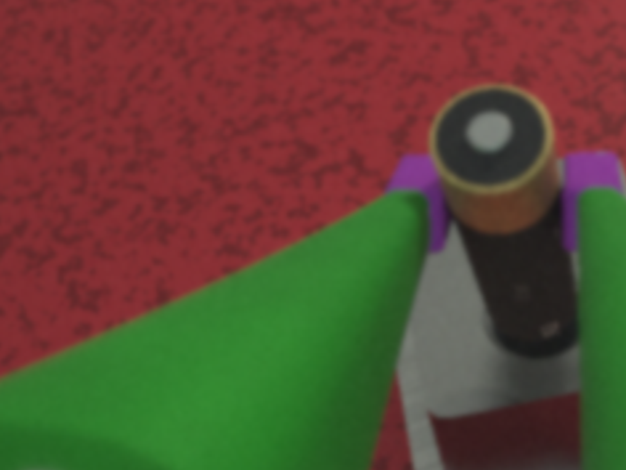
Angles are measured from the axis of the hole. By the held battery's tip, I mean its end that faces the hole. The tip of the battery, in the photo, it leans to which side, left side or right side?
right
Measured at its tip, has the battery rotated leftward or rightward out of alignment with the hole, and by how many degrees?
Rightward, 3°
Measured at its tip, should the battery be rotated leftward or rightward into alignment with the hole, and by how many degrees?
Leftward, 3°
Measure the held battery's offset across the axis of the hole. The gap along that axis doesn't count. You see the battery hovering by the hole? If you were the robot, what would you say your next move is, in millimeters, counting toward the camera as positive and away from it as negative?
-3.3 mm
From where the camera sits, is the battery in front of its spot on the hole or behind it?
in front
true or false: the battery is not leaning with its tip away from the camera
false
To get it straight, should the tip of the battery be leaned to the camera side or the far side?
Lean it 13° to the camera side.
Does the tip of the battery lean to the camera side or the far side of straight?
It leans to the far side, by 13°.
